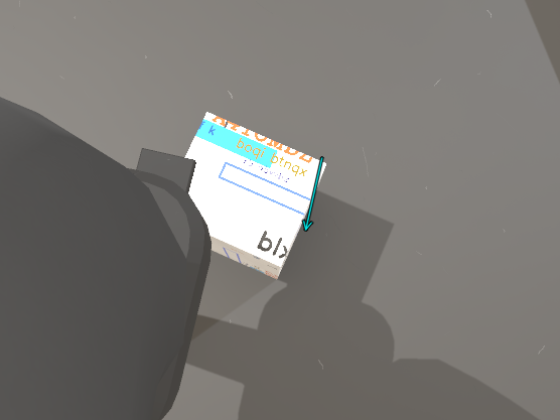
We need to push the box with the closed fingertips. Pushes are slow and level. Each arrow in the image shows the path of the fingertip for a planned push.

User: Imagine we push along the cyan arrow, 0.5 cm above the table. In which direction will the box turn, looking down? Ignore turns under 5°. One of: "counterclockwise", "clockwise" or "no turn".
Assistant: clockwise
